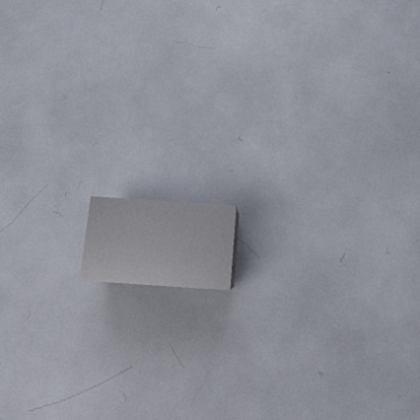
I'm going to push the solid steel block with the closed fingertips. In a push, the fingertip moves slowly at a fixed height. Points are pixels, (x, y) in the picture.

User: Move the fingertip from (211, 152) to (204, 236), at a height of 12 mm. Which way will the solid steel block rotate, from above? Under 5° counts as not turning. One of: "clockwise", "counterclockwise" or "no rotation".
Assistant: clockwise
